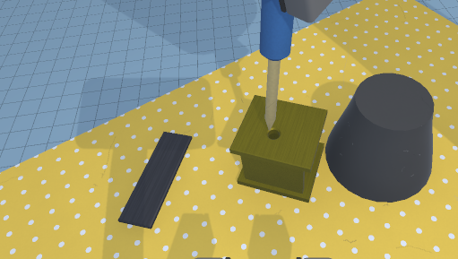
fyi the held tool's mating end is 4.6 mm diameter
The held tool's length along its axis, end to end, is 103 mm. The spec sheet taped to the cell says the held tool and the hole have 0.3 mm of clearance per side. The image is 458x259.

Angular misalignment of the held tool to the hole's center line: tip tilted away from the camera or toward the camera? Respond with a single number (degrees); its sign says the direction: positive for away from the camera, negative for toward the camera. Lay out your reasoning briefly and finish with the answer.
If it were straight, the held tool would be seen about 37° from end-on
It's seen about 45° from end-on
Its rear end leans 45 - 37 = 8° away from the camera, so its tip points toward the camera
So: -8
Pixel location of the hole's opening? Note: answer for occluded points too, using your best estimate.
(273, 133)
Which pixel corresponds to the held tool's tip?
(269, 129)
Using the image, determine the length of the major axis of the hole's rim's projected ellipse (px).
12 px
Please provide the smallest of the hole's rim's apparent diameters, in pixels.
10 px
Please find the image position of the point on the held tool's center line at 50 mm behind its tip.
(276, 28)
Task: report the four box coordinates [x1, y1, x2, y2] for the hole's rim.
[267, 128, 279, 138]
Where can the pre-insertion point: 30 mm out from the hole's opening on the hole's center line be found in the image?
(269, 86)
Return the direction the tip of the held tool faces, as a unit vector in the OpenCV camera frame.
[-0.05, 0.75, 0.66]
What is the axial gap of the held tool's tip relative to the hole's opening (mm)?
1.4 mm
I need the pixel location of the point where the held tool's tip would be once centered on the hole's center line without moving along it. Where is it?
(273, 131)
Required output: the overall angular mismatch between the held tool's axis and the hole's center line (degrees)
10°
